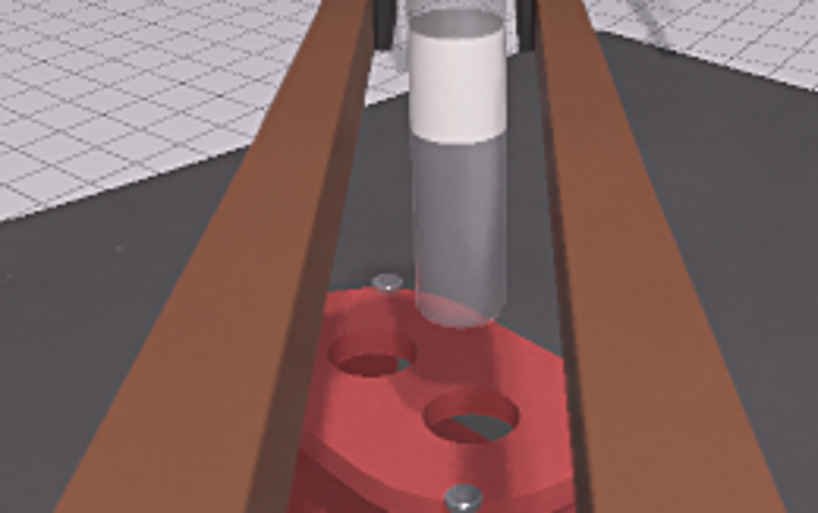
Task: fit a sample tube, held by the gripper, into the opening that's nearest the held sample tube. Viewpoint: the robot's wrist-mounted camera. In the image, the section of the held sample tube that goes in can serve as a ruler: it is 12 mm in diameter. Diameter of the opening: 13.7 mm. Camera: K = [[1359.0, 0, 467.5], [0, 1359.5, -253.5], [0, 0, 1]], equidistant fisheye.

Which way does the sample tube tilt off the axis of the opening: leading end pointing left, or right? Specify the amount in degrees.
0°
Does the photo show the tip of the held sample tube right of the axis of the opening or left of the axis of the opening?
Left
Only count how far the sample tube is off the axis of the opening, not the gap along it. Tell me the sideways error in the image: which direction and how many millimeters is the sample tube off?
Left, 1 mm
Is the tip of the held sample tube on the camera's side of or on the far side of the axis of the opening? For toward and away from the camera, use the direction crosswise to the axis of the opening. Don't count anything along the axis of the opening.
Camera's side
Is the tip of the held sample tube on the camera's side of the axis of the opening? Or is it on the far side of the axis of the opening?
Camera's side
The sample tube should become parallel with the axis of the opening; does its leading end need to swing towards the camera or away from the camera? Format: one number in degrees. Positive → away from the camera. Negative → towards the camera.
0
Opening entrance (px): (471, 415)
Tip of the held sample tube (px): (461, 307)
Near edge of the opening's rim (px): (471, 444)
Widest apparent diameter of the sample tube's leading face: 81 px
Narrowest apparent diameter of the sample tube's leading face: 41 px
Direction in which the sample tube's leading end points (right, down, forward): [0.01, 0.99, 0.13]
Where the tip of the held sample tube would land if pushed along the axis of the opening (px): (462, 422)
